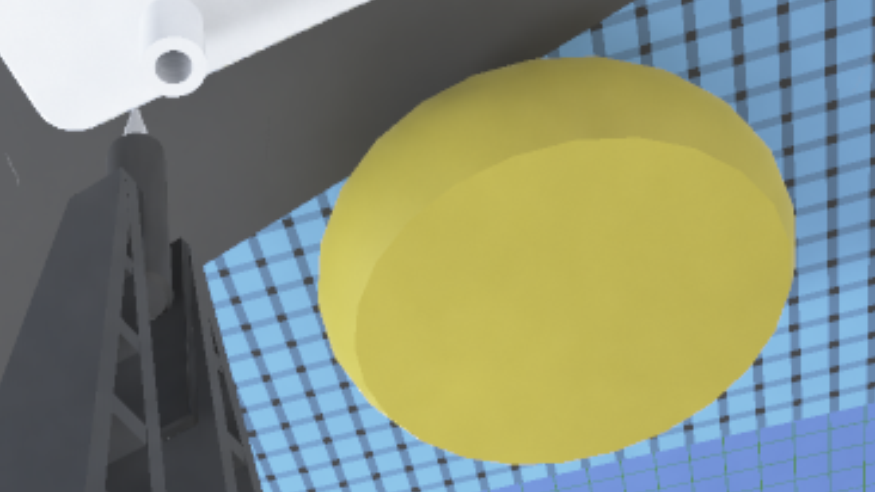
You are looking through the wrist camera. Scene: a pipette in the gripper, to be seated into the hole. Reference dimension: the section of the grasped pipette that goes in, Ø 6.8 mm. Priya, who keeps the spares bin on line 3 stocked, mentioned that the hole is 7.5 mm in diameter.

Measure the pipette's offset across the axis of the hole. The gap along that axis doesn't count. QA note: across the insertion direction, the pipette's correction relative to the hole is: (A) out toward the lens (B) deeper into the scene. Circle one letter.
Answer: A
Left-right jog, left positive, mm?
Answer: -7.6 mm
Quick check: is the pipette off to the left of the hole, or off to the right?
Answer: It's off to the left.
